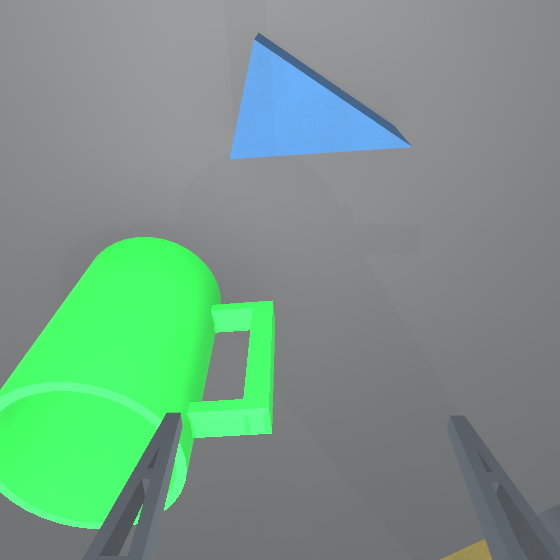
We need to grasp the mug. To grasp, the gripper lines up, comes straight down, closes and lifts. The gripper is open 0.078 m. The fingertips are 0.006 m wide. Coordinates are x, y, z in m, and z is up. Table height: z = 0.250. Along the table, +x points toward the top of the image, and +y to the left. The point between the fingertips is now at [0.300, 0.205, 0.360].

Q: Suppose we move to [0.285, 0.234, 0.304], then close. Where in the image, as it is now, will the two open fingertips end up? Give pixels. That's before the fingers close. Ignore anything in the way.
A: [138, 347] and [331, 349]

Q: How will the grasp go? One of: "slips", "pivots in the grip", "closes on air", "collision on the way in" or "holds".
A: holds

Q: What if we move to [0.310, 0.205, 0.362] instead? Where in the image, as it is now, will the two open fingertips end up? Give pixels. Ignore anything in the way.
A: [176, 399] and [456, 402]

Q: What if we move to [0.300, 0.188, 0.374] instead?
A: [234, 457] and [525, 460]

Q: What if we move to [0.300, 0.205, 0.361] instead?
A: [181, 422] and [449, 425]

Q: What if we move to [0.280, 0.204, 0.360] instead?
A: [191, 467] and [441, 470]

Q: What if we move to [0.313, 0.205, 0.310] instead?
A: [202, 294] and [415, 296]

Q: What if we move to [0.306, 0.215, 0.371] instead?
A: [133, 433] and [422, 436]

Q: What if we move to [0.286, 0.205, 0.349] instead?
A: [192, 427] and [431, 430]

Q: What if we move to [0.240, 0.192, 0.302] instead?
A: [245, 424] and [418, 426]
